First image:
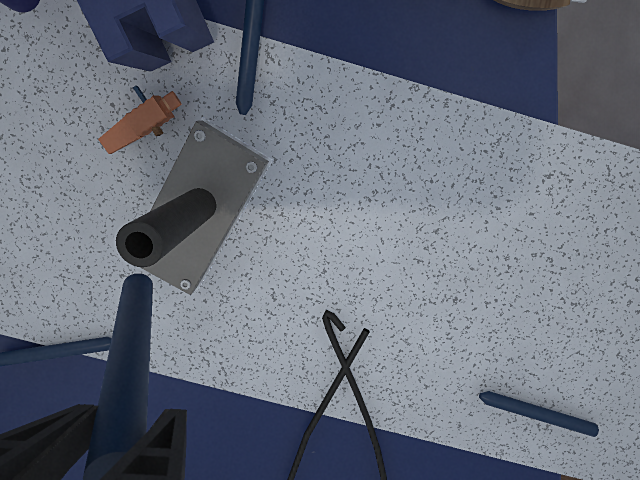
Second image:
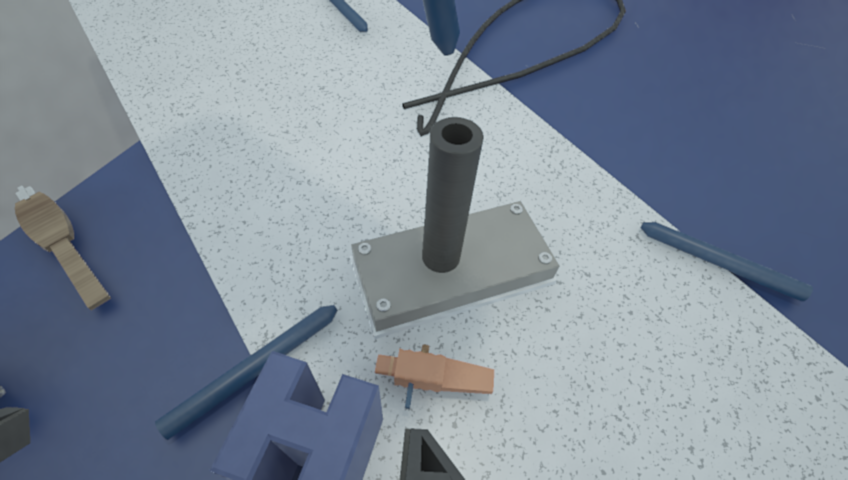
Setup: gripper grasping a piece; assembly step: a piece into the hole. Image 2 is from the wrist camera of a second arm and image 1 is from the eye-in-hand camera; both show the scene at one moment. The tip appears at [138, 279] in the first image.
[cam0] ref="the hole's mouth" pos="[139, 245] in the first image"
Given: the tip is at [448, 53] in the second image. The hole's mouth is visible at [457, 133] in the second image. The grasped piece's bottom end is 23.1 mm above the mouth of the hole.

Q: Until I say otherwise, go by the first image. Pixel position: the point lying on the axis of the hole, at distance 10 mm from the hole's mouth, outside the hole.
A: [126, 253]
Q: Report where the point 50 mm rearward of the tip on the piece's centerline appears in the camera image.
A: [128, 364]
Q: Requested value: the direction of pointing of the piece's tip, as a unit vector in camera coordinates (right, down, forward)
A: [-0.34, -0.30, 0.89]
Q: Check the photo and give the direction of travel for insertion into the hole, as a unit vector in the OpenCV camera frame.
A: [0.02, -0.28, 0.96]
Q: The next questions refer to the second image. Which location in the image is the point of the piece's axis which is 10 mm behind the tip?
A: [442, 19]
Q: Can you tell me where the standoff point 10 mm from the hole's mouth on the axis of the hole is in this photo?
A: [460, 109]
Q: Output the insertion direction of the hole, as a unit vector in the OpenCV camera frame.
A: [-0.04, 0.57, 0.82]
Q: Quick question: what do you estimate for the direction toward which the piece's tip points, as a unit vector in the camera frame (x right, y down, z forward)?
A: [0.22, 0.75, 0.63]
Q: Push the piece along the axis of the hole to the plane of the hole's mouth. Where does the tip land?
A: [443, 114]
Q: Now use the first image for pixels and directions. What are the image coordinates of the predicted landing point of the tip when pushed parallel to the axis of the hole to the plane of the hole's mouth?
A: [165, 257]
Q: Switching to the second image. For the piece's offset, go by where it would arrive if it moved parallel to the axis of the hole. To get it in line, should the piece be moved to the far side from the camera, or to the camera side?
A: To the camera side, 9 mm.
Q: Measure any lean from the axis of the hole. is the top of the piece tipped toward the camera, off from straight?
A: no
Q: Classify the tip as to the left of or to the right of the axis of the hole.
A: left
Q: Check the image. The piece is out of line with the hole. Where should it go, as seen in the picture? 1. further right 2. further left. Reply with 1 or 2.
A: 1
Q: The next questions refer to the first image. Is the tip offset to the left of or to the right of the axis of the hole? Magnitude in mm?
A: right, 10 mm
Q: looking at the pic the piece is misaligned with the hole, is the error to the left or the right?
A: to the right
